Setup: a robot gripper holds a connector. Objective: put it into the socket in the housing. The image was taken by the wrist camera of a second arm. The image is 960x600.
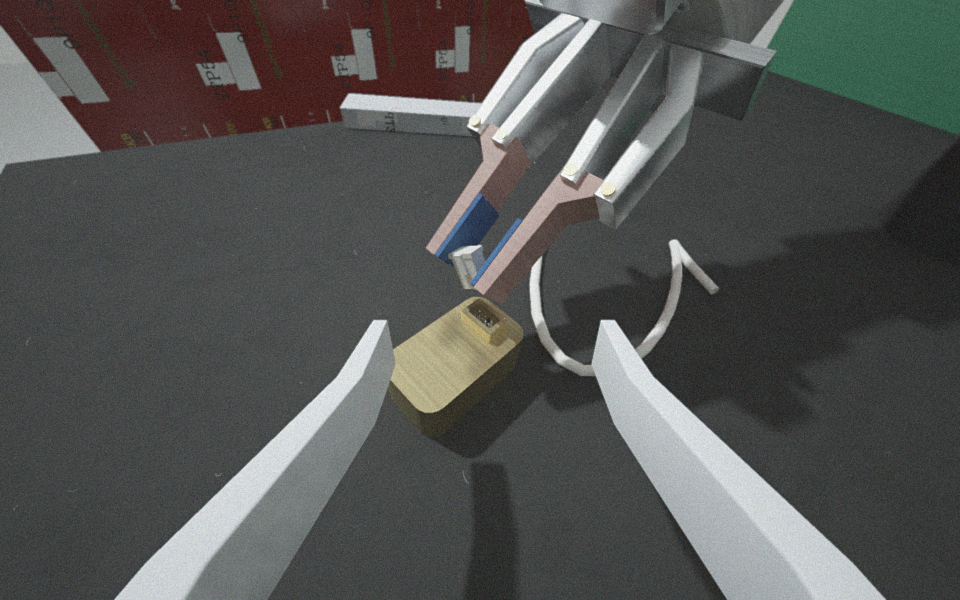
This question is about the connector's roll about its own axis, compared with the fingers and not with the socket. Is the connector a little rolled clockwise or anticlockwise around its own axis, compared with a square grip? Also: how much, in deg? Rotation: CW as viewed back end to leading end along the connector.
anticlockwise, 6°

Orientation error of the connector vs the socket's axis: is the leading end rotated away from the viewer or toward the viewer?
toward

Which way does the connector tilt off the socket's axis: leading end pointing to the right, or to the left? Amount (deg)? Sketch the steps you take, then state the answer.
Leading end at (478, 285)
10 mm back along its center line: (469, 264)
If it were straight, that would be at (479, 268)
The difference has a component of 10.6 px to the left
At about 2.48 px/mm, that's 10.6 / 2.48 = 4.3 mm
Its back end leans asin(4.3 / 10) = 25° that way, so its leading end points to the right
Answer: right, 25°

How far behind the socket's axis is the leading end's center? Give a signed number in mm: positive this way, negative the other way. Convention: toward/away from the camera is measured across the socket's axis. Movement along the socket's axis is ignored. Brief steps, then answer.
Leading end at (478, 285), socket at (484, 315)
Gap along the axis ≈ 15.1 mm
Pushed straight in, it lands at (476, 308)
Its miss has a component of 5.7 px away from the viewer
Scale that way ≈ 1.71 px/mm
Offset = 5.7 / 1.71 = 3.3 mm
Answer: 3.3

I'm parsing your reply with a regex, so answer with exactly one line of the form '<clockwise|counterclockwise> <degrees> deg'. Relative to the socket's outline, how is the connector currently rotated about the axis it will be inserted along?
counterclockwise 5 deg

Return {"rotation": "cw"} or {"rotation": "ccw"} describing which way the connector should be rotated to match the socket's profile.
{"rotation": "cw"}
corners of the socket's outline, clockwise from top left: (467, 310), (479, 302), (500, 320), (489, 328)
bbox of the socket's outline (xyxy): [467, 302, 500, 328]
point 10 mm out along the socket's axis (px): (485, 300)
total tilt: 33°
